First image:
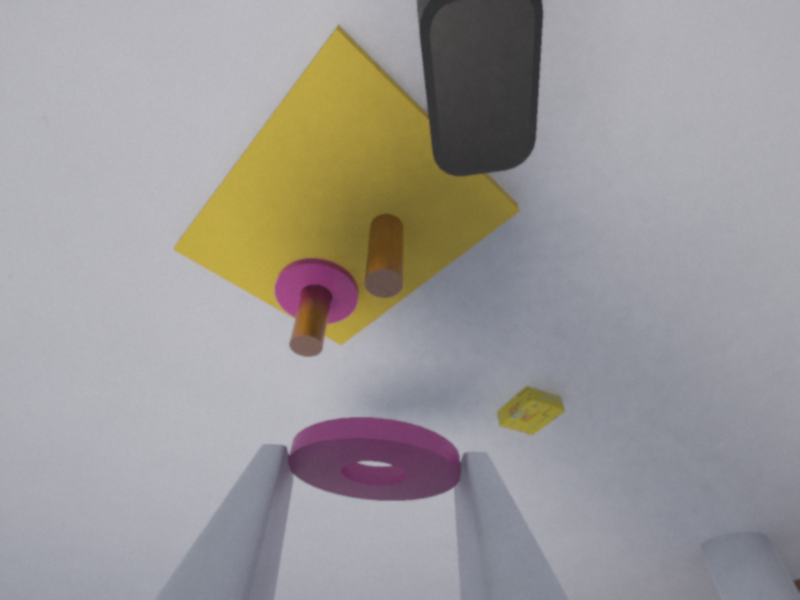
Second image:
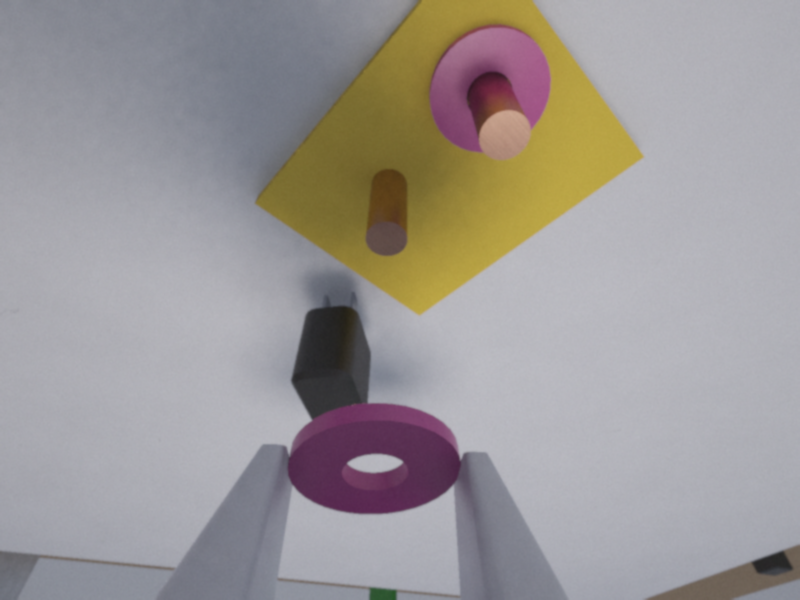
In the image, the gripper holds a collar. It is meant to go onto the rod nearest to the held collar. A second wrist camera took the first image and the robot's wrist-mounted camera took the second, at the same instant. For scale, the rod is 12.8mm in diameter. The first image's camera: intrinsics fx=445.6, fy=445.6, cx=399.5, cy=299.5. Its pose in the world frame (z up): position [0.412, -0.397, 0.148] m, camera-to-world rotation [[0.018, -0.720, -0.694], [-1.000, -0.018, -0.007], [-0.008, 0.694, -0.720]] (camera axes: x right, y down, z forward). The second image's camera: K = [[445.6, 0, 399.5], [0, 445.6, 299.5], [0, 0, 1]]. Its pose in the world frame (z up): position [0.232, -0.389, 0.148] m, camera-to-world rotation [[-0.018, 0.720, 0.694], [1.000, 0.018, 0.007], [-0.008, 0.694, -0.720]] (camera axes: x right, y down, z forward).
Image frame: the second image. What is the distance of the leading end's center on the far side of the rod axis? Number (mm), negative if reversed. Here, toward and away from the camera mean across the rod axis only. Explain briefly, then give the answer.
The second image: leading end at (375, 455), rod at (386, 239)
The first image: leading end at (375, 454), rod at (383, 284)
Let g be the gap along the axis, d the offset away from the second image's camera, and s the offset to the right in the second image
s ≈ -0.1 mm
In the second image it looks 45.6 mm out along the axis: 0.59 g + 0.81 d = 45.6
In the first image it looks 36.3 mm out along the axis: 0.67 g - 0.74 d = 36.3
Solving: g = 64.5 mm, d = 9.3 mm
So: 9.3

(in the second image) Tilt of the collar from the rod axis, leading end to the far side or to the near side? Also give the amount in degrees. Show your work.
If it were straight, the collar would be seen about 63° from end-on
It's seen about 58° from end-on
Its back end leans 63 - 58 = 5° to the near side, so its leading end points to the far side
So: 5 degrees to the far side

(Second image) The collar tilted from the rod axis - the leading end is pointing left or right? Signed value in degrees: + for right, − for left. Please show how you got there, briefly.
Leading end at (375, 455)
10 mm back along its center line: (375, 500)
If it were straight, that would be at (372, 502)
The difference has a component of 2.4 px right
At about 5.09 px/mm, that's 2.4 / 5.09 = 0.5 mm
Its back end leans asin(0.5 / 10) = 3° that way, so its leading end points left
So: -3
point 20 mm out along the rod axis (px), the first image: (381, 328)
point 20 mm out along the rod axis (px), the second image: (384, 283)
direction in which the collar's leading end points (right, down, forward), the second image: [-0.05, -0.62, 0.78]
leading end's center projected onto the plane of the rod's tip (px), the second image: (384, 263)
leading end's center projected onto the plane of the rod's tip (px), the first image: (385, 262)

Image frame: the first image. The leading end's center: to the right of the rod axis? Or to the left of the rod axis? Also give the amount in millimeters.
0.1 mm right

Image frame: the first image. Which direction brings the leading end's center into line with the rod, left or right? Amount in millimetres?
0.1 mm left
